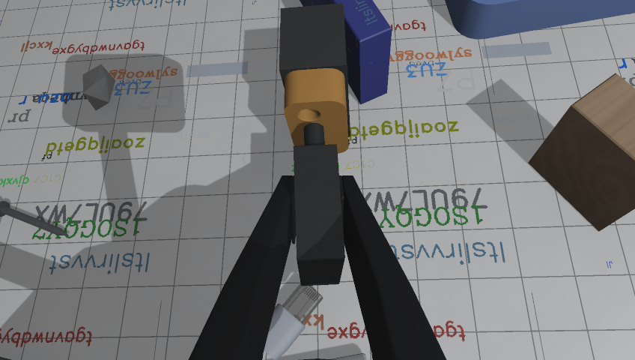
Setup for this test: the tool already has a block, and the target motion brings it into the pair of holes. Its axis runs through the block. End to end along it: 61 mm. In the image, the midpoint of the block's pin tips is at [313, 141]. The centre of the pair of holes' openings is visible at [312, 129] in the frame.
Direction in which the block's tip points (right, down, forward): [-0.05, -0.91, 0.40]
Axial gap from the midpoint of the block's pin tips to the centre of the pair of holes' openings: 5 mm
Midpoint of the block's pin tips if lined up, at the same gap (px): [312, 139]
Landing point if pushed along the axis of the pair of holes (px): [313, 131]
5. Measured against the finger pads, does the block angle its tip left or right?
Left
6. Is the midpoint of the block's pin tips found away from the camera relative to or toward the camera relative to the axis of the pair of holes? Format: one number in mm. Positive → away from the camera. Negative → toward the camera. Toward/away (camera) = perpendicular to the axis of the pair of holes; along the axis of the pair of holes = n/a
+2
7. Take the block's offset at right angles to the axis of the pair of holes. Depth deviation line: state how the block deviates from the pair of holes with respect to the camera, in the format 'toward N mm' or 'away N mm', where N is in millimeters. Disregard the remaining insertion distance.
away 2 mm
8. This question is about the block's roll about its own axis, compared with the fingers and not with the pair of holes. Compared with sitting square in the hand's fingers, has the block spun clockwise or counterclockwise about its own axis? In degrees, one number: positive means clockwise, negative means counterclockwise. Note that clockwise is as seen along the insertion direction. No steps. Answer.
0
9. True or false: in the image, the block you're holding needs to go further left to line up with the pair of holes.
True
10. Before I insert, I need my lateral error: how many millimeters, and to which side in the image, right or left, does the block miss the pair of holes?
1 mm, right
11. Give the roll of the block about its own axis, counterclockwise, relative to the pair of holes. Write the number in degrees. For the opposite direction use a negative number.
-5
